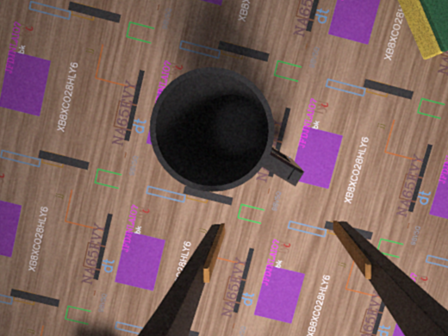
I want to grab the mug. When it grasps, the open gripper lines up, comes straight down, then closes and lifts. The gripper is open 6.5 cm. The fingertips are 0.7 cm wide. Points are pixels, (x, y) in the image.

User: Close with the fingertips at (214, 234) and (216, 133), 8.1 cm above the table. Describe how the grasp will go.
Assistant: It's held firmly, and lifts cleanly.
